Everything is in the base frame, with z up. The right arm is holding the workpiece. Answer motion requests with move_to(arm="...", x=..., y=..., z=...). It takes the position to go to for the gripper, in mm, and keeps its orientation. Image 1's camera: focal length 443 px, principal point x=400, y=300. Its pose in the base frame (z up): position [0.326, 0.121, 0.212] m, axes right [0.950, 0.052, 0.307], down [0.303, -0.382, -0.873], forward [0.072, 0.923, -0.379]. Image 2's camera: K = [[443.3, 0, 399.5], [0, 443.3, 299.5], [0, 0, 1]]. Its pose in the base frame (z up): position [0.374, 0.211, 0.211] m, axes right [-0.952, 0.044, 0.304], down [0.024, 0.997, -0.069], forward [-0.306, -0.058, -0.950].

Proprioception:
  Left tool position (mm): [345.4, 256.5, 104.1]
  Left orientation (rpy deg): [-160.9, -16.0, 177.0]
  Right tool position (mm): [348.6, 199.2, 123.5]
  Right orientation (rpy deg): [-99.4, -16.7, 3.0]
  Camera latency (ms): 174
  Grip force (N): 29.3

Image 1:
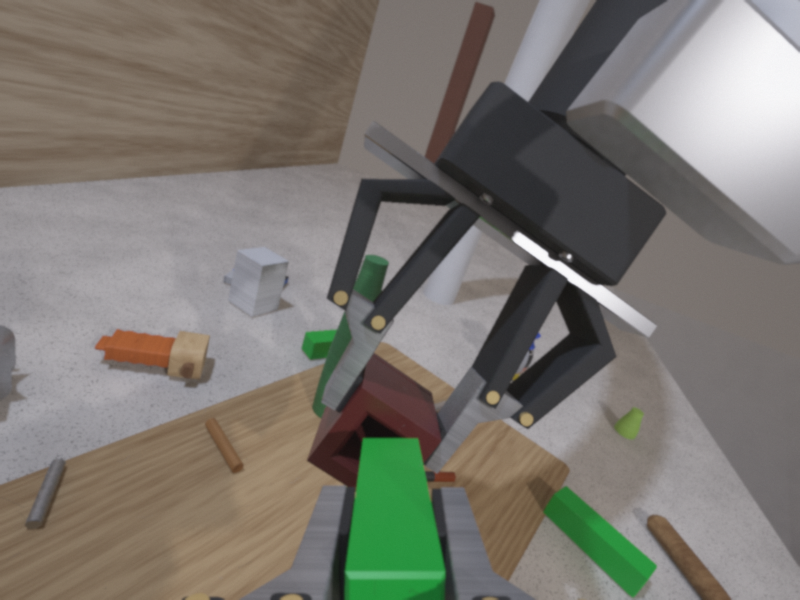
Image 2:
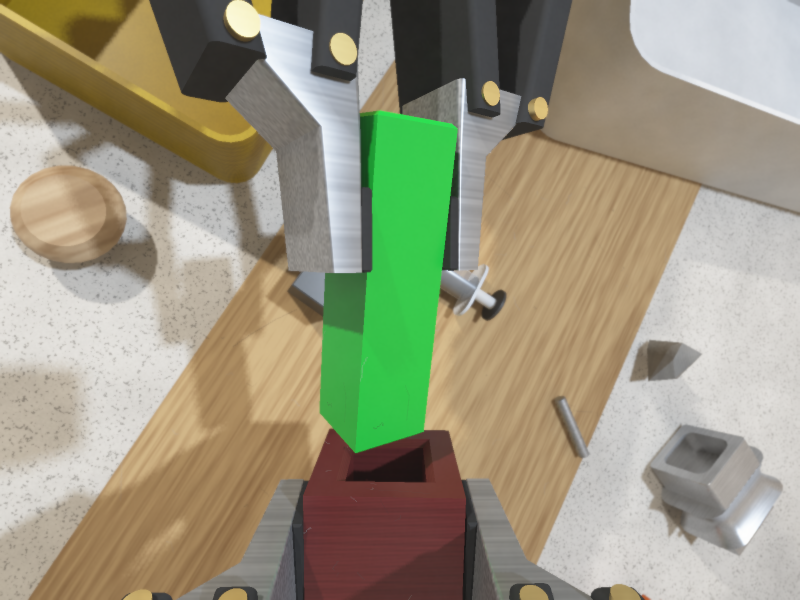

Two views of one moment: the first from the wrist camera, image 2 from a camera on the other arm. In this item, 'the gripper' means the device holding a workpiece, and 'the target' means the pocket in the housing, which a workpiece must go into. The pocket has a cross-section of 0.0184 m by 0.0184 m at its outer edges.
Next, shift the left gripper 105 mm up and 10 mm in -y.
move_to(arm="left", x=345.4, y=246.5, z=209.1)
